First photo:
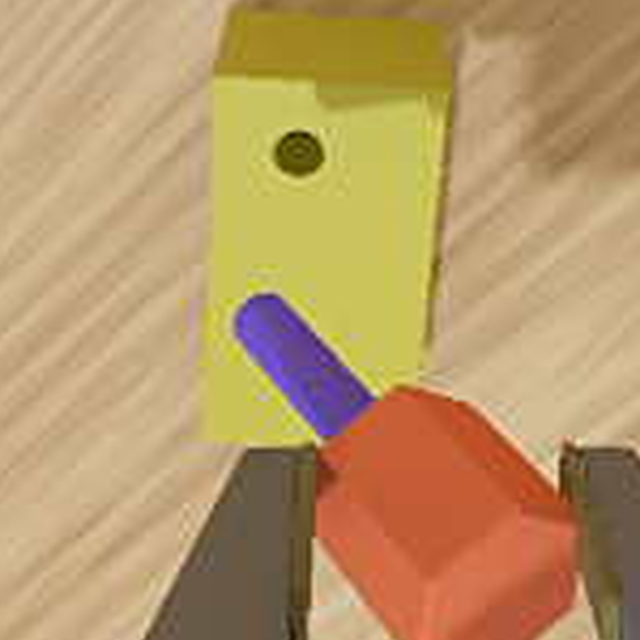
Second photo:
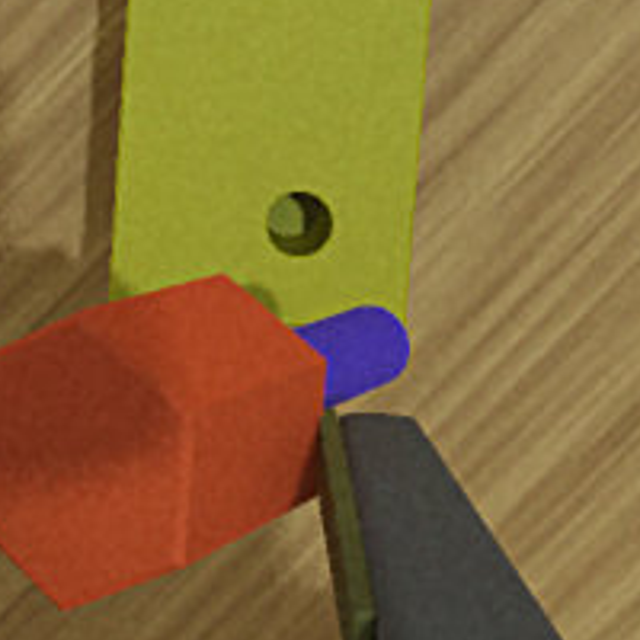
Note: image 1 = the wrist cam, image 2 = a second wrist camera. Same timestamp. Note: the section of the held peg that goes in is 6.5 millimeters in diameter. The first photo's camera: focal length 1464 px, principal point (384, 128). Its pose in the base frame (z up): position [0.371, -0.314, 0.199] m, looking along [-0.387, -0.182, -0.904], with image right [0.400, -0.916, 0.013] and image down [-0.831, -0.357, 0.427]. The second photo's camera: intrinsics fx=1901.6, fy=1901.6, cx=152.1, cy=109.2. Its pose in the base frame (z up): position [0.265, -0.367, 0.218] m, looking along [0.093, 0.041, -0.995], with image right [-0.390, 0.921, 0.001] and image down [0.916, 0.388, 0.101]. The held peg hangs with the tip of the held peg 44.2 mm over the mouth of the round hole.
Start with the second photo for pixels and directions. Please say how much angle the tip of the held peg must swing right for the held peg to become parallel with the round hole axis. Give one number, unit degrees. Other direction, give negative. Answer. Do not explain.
-30

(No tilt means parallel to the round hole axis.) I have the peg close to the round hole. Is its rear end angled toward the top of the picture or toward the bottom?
Top

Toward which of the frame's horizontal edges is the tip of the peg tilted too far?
Toward the bottom edge

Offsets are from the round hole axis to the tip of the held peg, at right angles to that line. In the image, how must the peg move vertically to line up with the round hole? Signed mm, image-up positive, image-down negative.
+2.5 mm
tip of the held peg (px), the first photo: (259, 318)
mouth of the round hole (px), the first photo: (299, 154)
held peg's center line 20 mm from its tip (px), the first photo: (354, 425)
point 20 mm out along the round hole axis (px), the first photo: (292, 227)
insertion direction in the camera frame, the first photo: [-0.01, -0.43, 0.90]
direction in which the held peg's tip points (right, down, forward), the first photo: [-0.51, -0.41, 0.76]
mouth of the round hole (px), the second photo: (299, 224)
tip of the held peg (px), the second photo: (371, 345)
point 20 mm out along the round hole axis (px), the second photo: (316, 259)
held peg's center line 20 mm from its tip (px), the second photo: (258, 389)
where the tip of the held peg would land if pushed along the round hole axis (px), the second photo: (322, 249)
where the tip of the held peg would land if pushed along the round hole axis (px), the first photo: (281, 137)

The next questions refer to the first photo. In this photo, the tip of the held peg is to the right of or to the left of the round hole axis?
left

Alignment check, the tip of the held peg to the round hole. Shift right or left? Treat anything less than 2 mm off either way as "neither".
right
